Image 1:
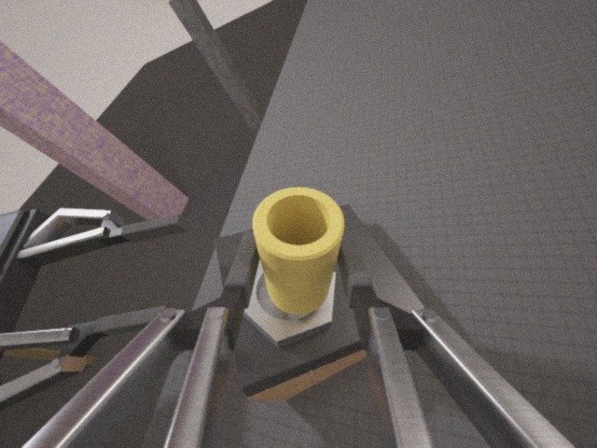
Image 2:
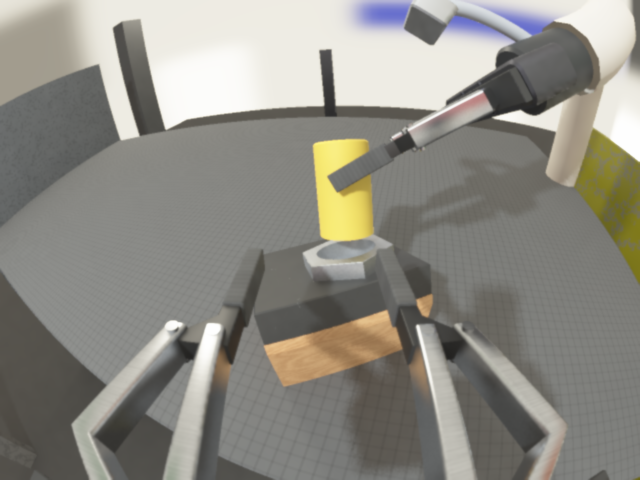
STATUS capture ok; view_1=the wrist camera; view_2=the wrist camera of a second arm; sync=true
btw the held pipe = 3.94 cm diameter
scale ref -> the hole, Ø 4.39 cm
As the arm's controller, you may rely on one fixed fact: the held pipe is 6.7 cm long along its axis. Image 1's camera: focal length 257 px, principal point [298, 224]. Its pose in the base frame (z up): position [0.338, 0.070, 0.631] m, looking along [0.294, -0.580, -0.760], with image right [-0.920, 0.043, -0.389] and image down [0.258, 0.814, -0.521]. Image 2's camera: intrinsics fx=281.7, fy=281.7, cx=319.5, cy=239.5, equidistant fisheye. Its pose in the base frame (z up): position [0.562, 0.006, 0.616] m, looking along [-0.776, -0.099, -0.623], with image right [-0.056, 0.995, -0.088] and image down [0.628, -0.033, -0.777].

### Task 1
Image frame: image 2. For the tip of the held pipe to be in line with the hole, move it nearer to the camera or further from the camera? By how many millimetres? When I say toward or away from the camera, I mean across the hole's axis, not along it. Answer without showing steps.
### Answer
Nearer, 6 mm
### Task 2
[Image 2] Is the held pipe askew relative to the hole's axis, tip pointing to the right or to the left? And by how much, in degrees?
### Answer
Left, 6°
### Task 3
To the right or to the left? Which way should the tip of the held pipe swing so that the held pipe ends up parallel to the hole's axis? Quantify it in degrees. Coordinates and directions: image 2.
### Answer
Right, 6°
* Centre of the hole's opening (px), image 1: [289, 287]
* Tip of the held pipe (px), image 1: [298, 283]
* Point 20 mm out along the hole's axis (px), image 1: [288, 271]
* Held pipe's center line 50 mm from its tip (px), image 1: [298, 240]
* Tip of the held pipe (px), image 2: [347, 233]
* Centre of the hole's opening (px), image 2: [345, 248]
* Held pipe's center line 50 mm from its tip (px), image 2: [342, 165]
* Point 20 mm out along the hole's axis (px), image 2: [341, 222]
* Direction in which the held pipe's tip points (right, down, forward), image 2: [0.08, 0.96, 0.27]
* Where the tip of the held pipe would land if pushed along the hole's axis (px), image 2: [349, 245]
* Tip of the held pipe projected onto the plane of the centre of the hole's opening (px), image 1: [298, 291]
